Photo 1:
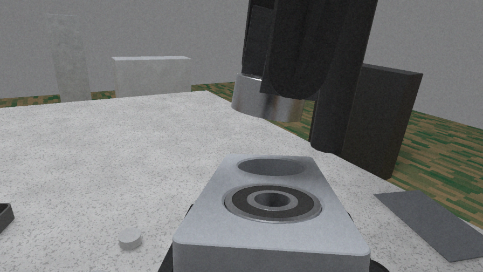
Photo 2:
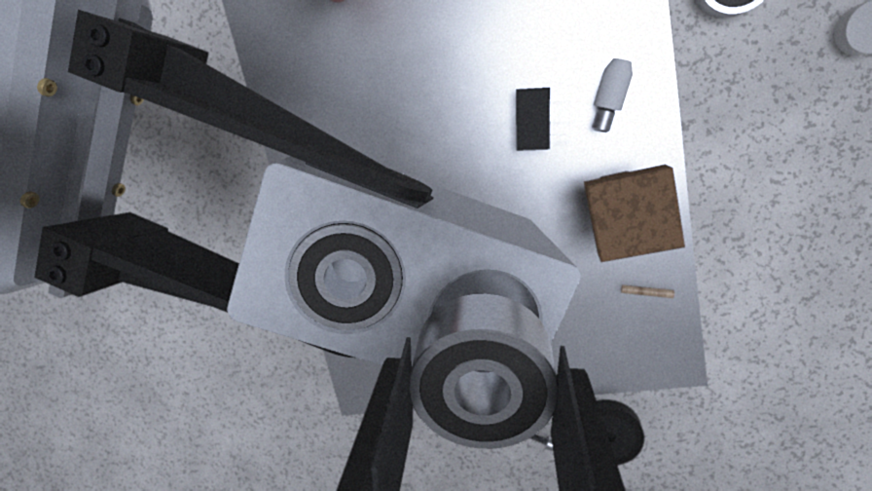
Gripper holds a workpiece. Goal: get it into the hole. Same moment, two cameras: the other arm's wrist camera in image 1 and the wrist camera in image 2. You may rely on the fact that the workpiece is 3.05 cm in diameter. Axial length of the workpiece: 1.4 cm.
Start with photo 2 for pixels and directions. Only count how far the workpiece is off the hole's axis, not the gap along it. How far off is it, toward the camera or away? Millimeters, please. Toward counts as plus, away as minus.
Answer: +5.7 mm
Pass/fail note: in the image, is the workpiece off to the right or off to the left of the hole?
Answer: Off to the left
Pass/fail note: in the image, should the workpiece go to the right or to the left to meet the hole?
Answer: To the right
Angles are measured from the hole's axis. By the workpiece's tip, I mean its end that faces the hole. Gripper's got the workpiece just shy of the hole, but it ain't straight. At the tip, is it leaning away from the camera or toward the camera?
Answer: Toward
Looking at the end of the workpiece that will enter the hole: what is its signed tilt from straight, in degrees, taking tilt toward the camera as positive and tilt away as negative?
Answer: 5°
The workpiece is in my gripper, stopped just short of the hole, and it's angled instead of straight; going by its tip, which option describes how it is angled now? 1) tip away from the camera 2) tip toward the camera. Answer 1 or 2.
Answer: 2
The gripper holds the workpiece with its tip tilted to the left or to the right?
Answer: The tip is tilted to the right.
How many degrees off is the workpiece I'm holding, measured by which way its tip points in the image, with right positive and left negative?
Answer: 10°
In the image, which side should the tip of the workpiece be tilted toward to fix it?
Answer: Left
